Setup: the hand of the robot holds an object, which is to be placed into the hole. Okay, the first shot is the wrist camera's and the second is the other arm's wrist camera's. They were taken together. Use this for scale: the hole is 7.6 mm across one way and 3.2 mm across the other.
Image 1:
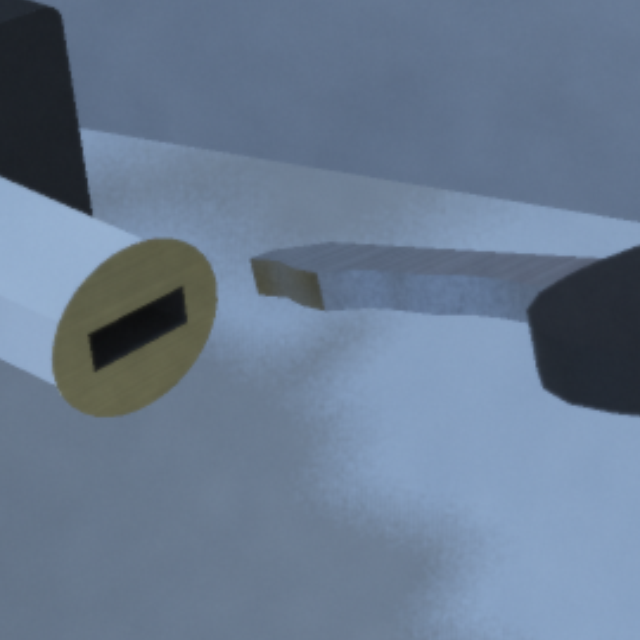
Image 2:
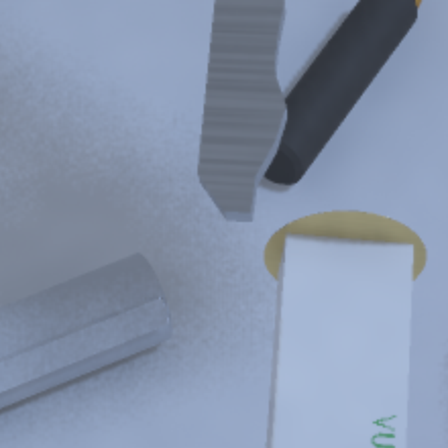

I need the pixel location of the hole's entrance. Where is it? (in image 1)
(139, 327)
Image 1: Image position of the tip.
(266, 272)
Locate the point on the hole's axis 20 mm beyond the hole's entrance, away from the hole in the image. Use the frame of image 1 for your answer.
(373, 435)
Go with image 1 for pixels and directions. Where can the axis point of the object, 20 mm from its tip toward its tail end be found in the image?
(478, 287)
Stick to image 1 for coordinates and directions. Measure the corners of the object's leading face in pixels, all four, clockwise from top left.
(249, 258), (273, 249), (282, 285), (258, 295)
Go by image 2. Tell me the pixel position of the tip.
(238, 217)
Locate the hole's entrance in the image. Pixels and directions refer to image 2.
(344, 258)
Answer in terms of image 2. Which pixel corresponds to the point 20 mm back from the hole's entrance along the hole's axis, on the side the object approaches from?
(355, 58)
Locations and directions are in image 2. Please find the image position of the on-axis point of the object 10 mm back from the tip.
(251, 95)
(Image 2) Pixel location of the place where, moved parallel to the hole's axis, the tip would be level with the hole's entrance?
(236, 241)
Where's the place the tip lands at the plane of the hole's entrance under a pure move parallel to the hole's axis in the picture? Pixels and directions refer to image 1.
(241, 261)
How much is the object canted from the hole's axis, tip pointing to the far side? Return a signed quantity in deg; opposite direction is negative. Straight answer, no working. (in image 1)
14.0
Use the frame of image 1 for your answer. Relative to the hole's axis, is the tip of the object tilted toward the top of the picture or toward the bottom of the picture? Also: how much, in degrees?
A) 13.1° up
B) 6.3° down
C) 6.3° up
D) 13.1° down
D
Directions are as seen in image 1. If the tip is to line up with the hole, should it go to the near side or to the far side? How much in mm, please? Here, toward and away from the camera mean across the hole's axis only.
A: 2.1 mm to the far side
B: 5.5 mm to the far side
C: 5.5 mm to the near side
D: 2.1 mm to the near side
C
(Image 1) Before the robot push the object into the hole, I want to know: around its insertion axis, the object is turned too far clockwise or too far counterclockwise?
Too far clockwise
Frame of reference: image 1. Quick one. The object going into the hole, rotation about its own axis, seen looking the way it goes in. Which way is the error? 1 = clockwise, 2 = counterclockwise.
1
